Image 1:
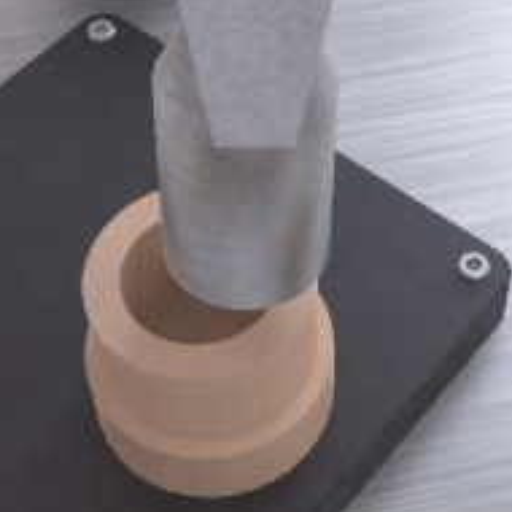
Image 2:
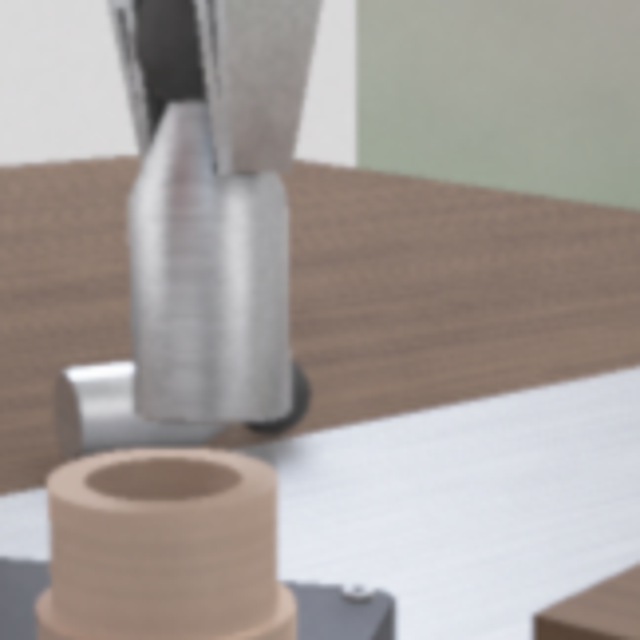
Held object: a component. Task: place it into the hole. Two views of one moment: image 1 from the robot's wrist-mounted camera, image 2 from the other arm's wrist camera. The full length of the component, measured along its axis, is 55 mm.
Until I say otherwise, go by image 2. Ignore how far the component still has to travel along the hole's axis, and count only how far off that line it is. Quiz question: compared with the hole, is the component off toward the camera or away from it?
Away from it

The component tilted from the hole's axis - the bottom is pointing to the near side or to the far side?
Near side

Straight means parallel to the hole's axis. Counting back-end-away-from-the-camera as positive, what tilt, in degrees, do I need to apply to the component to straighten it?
-7 degrees

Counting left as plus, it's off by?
-6 mm

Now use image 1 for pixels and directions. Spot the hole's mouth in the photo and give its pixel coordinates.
(199, 274)

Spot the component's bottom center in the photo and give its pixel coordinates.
(246, 247)

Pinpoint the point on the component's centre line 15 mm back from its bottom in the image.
(246, 157)

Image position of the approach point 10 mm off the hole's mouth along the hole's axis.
(193, 227)

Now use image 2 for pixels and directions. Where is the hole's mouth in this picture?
(162, 478)

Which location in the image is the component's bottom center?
(211, 414)

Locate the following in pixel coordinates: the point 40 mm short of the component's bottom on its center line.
(205, 89)

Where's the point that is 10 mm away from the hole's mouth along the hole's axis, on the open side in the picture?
(161, 400)

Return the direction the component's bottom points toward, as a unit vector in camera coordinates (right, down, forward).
[0.02, 0.99, 0.11]

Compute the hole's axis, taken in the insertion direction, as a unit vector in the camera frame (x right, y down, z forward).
[0.02, 0.97, 0.24]

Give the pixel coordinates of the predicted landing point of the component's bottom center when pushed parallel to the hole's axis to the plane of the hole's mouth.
(212, 475)

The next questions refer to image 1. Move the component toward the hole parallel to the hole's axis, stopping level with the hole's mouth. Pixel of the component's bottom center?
(249, 284)

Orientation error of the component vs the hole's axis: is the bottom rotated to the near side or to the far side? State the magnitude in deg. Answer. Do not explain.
Near side, 6 degrees

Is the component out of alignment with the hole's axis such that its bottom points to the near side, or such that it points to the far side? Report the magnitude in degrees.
Near side, 6 degrees
